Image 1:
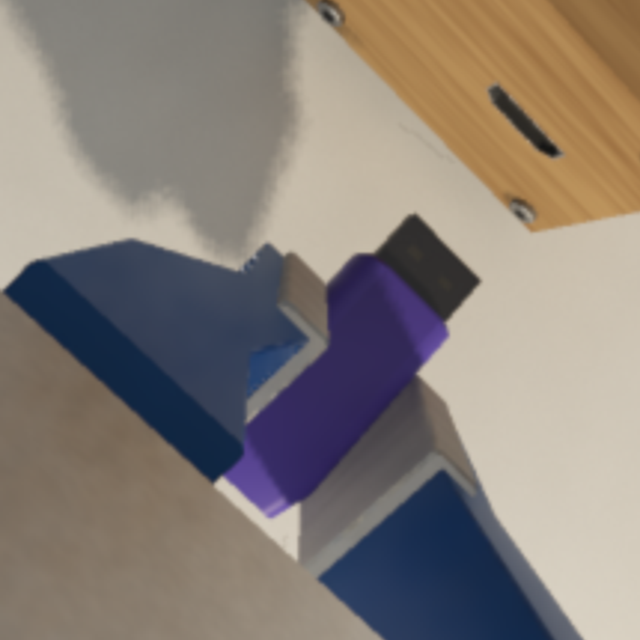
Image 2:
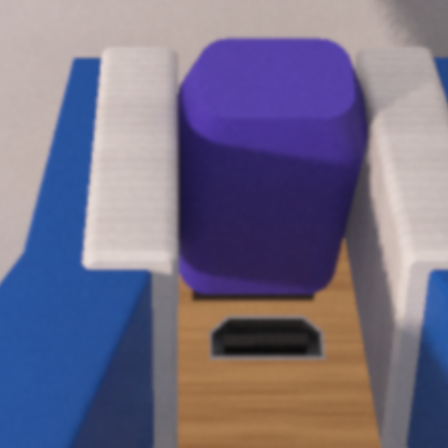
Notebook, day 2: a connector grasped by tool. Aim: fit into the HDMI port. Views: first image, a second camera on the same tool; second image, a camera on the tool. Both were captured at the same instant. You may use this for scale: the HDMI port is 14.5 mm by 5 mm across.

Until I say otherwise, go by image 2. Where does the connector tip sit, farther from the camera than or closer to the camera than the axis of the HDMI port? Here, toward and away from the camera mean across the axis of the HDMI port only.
closer
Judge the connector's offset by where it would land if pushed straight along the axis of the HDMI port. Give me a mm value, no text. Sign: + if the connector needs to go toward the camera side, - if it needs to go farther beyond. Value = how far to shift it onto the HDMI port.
-2.3
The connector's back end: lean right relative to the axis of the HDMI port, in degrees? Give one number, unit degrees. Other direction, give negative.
1
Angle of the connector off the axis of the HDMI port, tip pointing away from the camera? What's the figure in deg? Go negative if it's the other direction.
-1
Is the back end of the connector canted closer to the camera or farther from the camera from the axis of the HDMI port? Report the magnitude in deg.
1 deg farther
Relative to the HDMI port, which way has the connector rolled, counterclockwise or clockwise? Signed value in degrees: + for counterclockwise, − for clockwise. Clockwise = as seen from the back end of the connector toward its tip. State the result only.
0
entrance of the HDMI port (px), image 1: (522, 123)
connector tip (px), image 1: (443, 247)
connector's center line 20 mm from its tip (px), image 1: (352, 349)
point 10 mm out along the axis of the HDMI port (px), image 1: (482, 169)
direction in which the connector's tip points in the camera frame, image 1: [0.66, -0.72, 0.19]
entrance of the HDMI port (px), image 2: (266, 337)
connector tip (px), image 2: (252, 283)
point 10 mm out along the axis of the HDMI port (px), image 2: (269, 309)
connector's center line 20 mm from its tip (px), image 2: (261, 205)
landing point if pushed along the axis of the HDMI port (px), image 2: (246, 352)
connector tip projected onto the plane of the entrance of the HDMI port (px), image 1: (541, 133)
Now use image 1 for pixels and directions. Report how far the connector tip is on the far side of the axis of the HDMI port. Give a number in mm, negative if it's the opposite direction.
-1.2
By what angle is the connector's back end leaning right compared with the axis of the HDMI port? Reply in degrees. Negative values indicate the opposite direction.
-1
